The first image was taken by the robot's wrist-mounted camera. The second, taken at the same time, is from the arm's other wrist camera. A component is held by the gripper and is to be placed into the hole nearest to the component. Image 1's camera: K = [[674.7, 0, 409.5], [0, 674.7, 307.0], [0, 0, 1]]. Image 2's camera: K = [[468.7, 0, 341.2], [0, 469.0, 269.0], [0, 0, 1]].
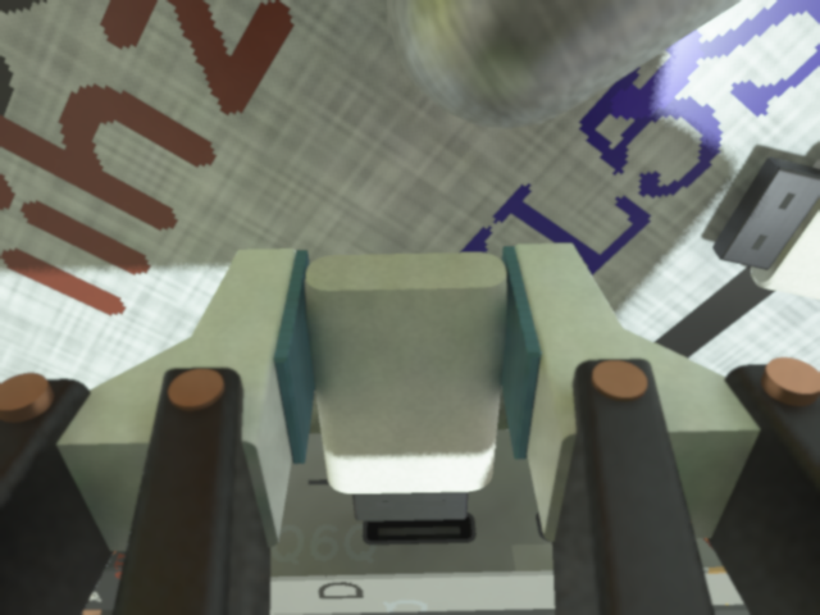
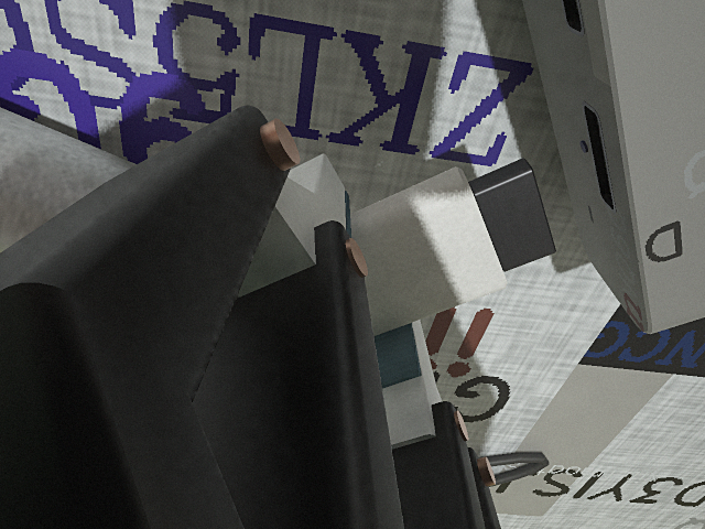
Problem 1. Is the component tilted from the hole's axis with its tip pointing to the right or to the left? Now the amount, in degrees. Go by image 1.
0°
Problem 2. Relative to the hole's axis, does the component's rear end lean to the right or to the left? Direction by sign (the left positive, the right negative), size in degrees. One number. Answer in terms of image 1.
0
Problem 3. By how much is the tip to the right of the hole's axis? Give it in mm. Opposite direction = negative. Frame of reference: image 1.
-1.3
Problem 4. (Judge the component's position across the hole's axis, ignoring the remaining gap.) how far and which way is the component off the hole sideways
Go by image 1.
1.3 mm left
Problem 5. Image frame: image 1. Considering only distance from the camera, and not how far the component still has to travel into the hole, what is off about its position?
It is too close to the camera
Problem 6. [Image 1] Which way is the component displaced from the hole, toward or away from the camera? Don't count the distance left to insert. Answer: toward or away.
toward
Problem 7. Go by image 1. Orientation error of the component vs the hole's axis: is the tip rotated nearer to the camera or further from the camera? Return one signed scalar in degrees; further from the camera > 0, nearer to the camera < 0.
0
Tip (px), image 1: (410, 509)
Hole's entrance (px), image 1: (419, 528)
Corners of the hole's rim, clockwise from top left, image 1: (367, 517), (470, 515), (472, 539), (366, 541)
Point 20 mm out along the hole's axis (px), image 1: (418, 447)
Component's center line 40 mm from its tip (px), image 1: (406, 296)
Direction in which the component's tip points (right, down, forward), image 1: [0.01, 0.79, 0.62]
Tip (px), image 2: (541, 206)
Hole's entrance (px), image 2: (599, 159)
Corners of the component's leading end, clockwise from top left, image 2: (523, 155), (532, 167), (557, 254), (548, 239)
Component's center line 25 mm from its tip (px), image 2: (389, 268)
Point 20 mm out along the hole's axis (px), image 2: (471, 213)
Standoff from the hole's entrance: 10.3 mm
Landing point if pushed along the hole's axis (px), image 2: (612, 178)
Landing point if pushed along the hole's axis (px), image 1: (411, 548)
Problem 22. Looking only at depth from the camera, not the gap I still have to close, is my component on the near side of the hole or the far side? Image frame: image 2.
It's on the near side.
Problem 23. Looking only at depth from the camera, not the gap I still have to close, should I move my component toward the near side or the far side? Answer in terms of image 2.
Toward the far side.
